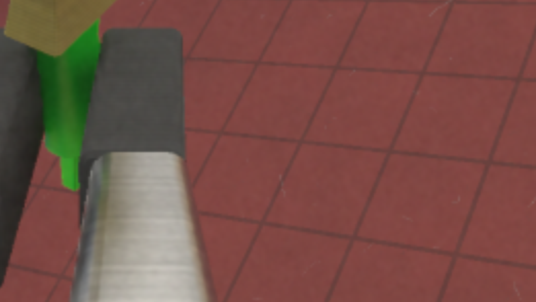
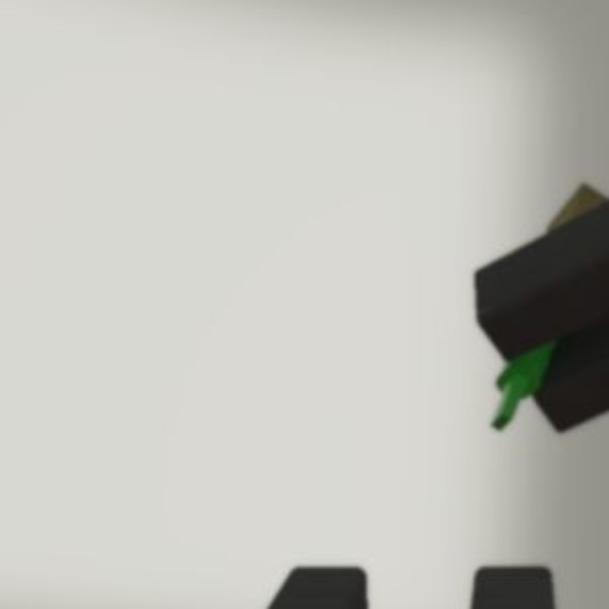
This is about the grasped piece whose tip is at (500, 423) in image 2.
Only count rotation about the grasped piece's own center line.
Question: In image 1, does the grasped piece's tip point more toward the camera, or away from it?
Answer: Away
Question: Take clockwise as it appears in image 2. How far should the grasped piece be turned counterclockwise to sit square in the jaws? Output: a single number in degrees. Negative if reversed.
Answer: -32
